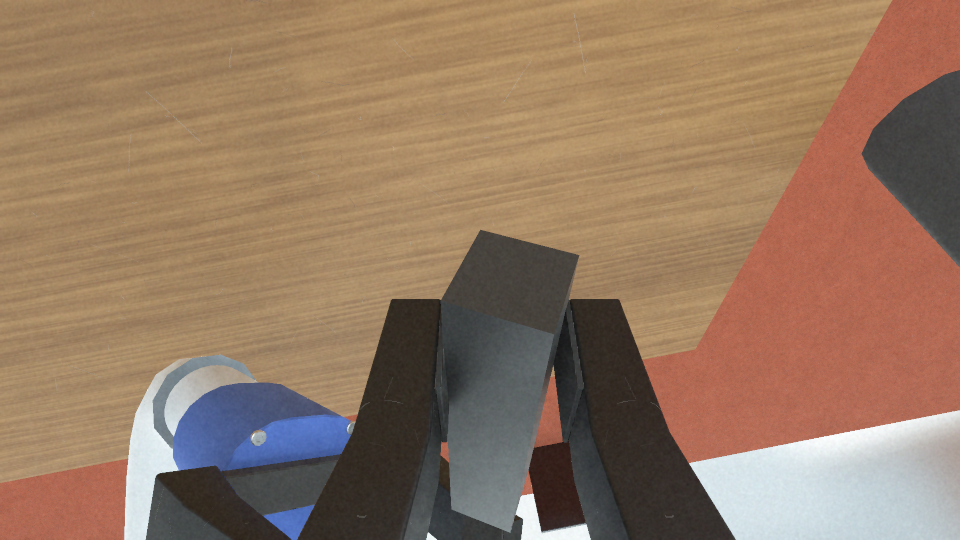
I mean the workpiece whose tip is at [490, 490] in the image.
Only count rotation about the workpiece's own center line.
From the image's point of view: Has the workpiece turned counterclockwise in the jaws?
No
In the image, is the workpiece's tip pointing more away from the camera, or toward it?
Away
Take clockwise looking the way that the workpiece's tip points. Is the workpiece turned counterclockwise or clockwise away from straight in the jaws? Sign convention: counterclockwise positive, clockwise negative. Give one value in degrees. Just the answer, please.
-20
